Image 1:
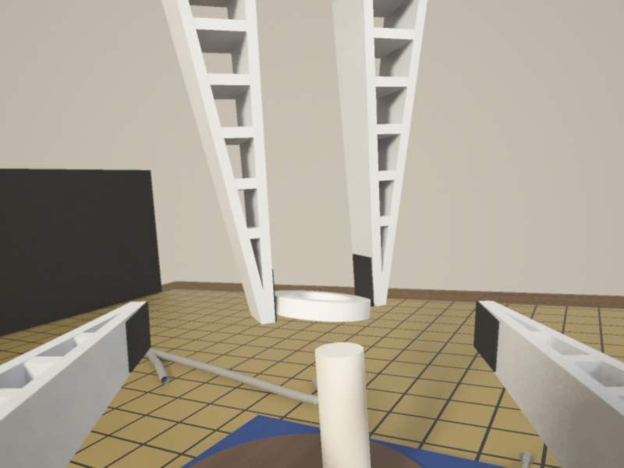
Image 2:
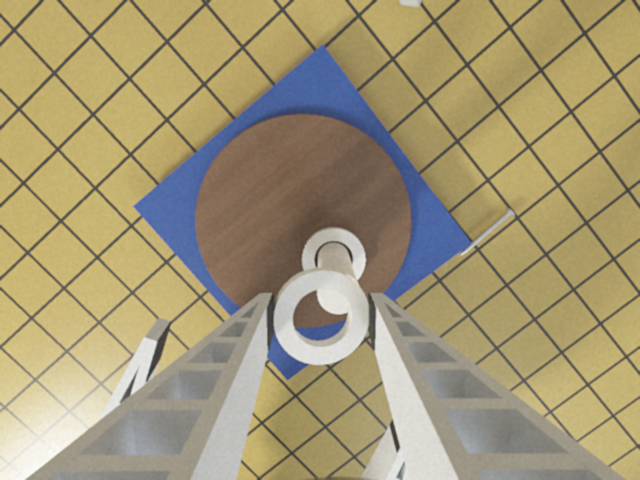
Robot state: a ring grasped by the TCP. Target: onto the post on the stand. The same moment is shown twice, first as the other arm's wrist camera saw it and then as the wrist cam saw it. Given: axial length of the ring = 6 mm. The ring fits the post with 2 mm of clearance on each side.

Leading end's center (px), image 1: (318, 313)
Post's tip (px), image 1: (339, 349)
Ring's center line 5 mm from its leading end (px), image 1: (319, 298)
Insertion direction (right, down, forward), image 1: [0.07, 0.99, 0.08]
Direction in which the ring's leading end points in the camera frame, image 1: [-0.07, 1.00, -0.02]
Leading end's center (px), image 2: (319, 313)
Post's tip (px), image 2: (338, 293)
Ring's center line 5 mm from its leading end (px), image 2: (322, 317)
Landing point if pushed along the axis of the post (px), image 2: (319, 299)
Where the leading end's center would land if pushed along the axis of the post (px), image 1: (321, 355)
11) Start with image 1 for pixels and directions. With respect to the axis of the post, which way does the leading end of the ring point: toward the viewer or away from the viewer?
Toward
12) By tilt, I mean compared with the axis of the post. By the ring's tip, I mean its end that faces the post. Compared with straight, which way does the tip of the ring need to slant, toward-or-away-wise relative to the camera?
Away from the camera
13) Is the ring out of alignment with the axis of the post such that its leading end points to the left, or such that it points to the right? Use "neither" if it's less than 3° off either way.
Left
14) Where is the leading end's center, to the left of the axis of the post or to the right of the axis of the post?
Left
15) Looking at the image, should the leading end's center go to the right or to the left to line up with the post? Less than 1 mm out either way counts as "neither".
Right
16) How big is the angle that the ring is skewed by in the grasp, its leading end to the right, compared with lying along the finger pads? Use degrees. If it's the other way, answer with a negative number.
-9
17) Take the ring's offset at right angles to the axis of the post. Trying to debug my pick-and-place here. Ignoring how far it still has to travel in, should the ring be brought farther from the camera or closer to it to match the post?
Farther
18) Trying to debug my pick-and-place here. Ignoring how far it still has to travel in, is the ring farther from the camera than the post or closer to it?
Closer
